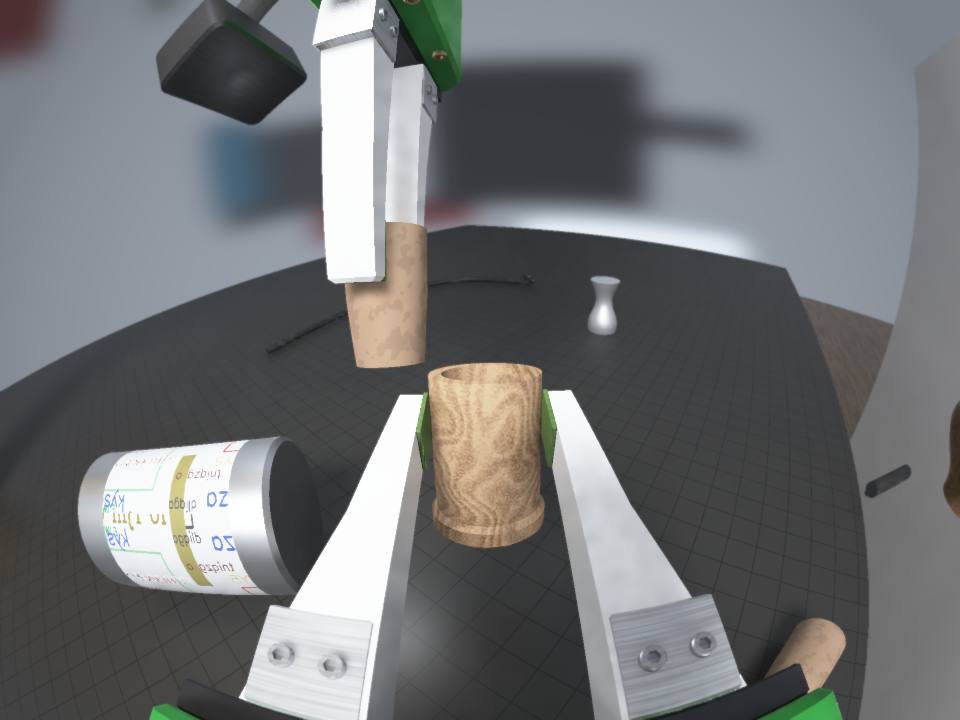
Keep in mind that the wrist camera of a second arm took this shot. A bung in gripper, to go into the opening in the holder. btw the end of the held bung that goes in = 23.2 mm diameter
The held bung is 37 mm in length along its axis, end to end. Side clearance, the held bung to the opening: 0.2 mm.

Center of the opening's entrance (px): [484, 372]
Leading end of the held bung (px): [390, 363]
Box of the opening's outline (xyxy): [441, 364, 528, 381]
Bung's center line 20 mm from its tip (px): [386, 292]
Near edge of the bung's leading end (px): [386, 367]
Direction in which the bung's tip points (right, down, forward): [0.05, 0.99, 0.11]
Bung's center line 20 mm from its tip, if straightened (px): [387, 292]
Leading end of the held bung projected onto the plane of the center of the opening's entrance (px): [391, 371]

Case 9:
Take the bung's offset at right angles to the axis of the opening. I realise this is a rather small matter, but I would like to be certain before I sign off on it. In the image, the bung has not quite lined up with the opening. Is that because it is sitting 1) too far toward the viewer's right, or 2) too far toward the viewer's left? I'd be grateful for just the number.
2

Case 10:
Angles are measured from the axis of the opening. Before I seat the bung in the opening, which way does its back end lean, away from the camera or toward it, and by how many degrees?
Away from the camera, by 3 degrees.

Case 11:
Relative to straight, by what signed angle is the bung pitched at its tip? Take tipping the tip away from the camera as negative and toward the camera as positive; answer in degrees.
+3°

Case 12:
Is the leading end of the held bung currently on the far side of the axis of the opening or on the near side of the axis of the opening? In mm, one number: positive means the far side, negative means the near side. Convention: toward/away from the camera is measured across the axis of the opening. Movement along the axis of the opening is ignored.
+7.8

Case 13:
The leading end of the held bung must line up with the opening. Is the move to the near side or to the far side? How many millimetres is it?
Near side, 7.8 mm
